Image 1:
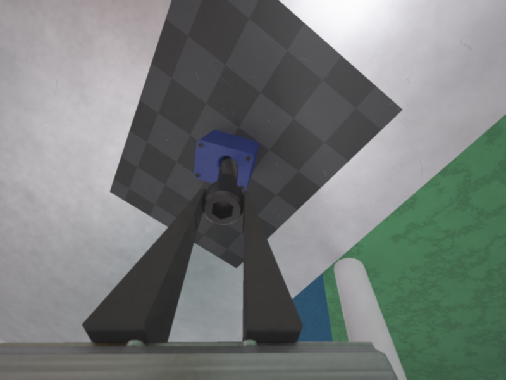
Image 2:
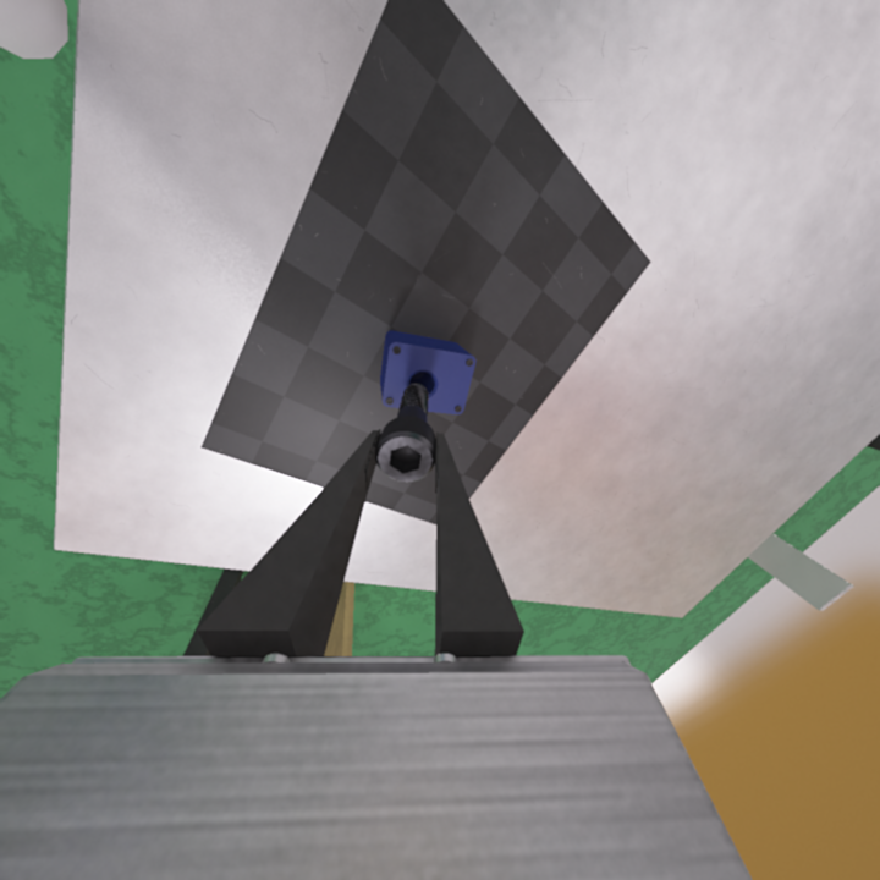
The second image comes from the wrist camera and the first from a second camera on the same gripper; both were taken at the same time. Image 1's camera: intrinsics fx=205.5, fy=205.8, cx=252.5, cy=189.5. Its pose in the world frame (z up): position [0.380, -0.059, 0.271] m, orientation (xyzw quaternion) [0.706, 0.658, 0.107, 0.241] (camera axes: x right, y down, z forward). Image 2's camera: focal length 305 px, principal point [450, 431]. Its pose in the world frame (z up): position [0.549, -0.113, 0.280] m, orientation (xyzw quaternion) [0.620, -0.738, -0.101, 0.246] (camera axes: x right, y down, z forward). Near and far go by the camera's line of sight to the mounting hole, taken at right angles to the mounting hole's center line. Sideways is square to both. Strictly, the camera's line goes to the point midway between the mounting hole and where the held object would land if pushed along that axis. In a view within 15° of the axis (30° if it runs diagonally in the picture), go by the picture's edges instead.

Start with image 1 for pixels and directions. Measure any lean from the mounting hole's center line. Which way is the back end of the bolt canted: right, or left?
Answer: It's canted right.

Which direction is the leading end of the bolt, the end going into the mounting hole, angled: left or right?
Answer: left

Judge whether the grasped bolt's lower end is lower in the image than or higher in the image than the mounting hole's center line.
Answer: Higher

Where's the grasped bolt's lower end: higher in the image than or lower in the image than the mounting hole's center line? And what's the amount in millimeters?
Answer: Higher, 4 mm

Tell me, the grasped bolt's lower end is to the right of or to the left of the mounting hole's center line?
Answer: Right

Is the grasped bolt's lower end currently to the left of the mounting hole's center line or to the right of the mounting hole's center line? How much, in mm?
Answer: Right, 7 mm
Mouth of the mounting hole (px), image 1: [226, 165]
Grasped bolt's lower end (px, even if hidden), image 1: [229, 166]
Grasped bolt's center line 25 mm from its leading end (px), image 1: [228, 175]
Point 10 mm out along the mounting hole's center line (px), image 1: [224, 168]
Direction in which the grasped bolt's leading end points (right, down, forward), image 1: [-0.04, -0.48, 0.88]
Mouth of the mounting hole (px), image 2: [422, 385]
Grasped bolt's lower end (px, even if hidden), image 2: [415, 395]
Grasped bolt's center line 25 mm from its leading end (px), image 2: [413, 409]
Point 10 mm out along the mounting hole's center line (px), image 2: [424, 389]
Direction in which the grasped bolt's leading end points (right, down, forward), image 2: [-0.04, -0.48, 0.88]

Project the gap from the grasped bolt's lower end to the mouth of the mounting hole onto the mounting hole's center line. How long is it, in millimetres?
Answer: Unclear from this far: probably 0 to 17 mm. A closer look would settle it.
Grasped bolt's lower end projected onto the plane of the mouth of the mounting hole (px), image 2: [413, 390]
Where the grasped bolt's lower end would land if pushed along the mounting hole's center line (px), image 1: [232, 162]

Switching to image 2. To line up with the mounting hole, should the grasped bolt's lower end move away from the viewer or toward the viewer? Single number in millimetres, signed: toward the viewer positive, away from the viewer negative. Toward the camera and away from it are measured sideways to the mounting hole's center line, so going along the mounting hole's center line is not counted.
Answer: 1

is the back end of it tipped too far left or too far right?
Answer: left

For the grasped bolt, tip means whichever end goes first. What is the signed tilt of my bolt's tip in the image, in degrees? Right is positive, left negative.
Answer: 11.2°
